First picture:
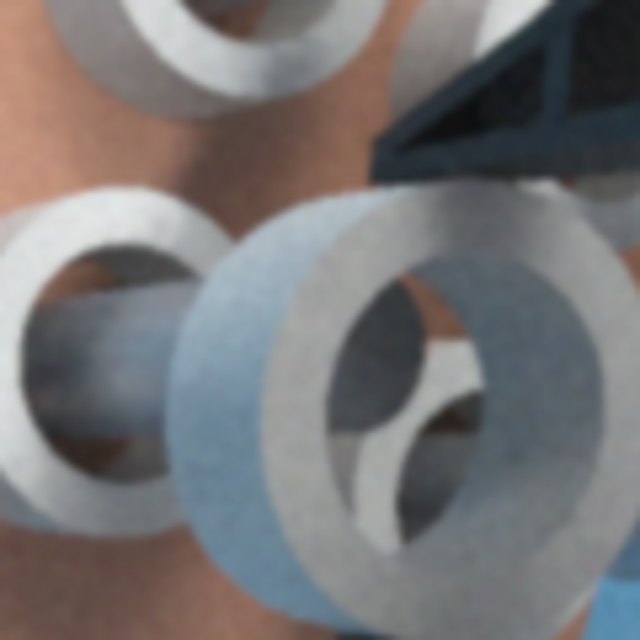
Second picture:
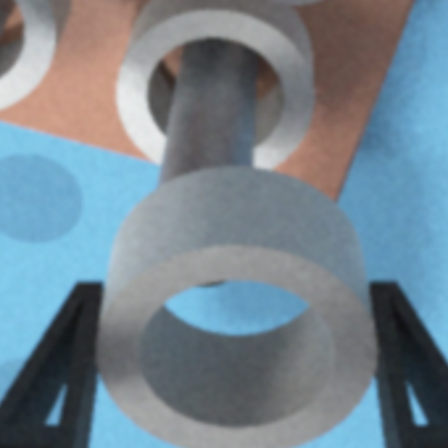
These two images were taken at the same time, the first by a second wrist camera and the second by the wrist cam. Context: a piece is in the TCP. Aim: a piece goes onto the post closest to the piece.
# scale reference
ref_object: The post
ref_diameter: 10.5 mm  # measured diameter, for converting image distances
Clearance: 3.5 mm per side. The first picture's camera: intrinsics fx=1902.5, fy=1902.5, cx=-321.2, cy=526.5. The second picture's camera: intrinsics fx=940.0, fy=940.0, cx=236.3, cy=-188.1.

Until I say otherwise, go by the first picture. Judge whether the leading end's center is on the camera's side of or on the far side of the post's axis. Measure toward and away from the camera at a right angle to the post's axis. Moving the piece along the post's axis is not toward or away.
camera's side
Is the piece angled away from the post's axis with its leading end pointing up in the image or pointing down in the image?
up
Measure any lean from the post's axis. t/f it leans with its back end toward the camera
true
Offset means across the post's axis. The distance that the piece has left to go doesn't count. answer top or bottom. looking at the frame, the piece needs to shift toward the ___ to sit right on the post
top
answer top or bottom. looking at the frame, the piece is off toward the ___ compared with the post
bottom
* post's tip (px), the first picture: x=353, y=346
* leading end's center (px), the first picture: x=354, y=412
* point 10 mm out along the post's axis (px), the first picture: x=471, y=337
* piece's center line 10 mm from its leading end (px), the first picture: x=467, y=416
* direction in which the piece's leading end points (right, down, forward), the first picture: [-0.26, -0.08, 0.96]
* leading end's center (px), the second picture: x=237, y=267
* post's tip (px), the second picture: x=198, y=245
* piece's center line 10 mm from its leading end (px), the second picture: x=236, y=355
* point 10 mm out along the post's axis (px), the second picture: x=189, y=326
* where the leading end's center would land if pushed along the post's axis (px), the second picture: x=237, y=254
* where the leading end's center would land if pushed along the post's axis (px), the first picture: x=336, y=412
